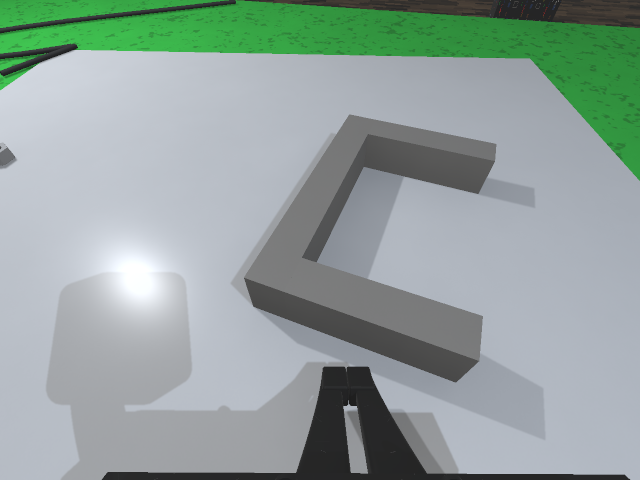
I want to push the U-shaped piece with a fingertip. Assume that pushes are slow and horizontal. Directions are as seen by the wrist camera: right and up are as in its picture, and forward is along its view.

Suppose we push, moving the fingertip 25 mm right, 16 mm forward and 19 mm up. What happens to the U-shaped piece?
It slides, and turns counterclockwise by about 10° (seen from above).
